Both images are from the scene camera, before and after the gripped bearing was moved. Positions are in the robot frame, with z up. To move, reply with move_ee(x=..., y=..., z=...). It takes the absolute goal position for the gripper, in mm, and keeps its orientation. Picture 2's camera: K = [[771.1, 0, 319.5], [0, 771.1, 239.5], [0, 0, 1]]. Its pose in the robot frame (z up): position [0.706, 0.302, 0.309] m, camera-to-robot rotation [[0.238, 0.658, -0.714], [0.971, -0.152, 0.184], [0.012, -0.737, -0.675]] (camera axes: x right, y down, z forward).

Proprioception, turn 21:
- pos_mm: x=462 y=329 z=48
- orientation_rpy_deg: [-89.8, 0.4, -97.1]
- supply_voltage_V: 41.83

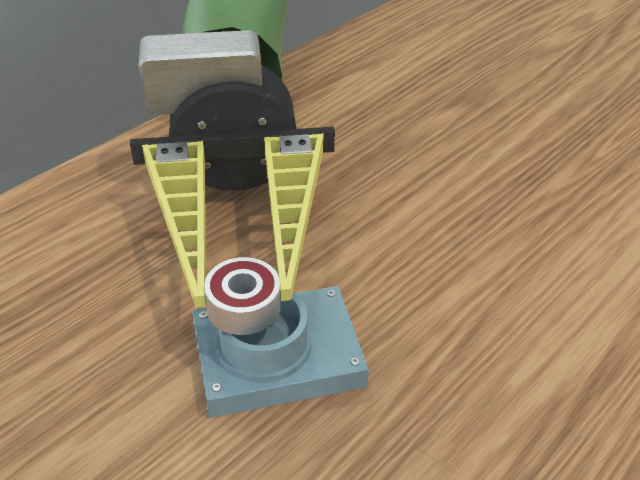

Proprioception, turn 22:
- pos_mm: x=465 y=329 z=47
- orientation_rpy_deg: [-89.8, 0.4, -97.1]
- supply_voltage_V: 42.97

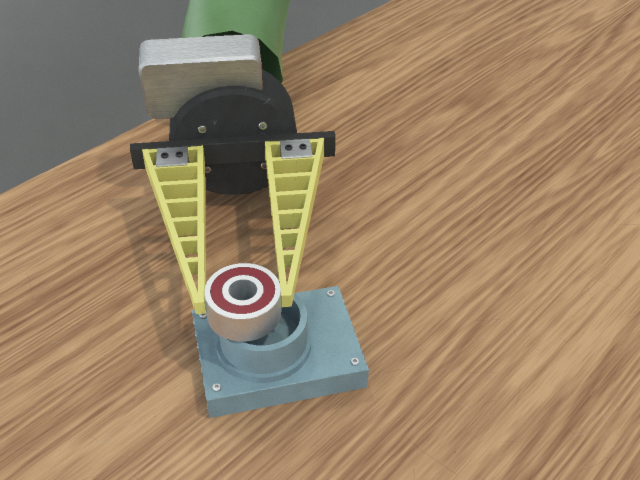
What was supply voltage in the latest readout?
42.97 V
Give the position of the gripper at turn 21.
x=462 y=329 z=48
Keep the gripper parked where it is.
move_ee(x=465, y=329, z=47)
